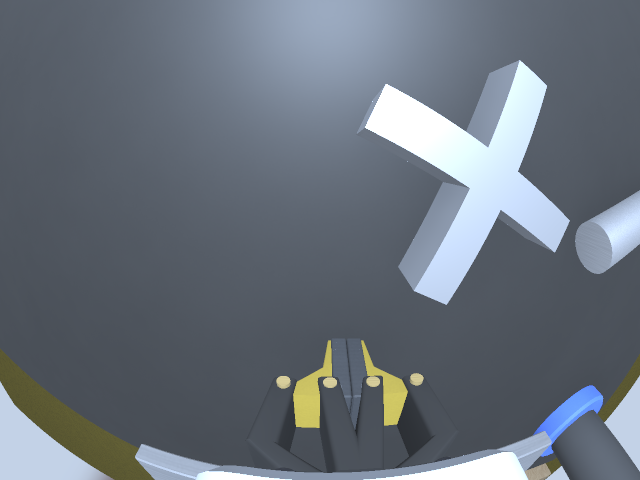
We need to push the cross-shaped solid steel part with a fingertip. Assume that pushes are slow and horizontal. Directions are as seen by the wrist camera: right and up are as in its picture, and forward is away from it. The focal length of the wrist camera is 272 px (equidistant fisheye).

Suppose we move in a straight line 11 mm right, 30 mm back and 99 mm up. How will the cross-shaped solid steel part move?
It slides, and turns clockwise by about 35° (seen from above).

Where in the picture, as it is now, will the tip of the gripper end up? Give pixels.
(386, 91)

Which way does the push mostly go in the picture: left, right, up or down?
up

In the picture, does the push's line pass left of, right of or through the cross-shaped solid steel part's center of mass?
Left of it
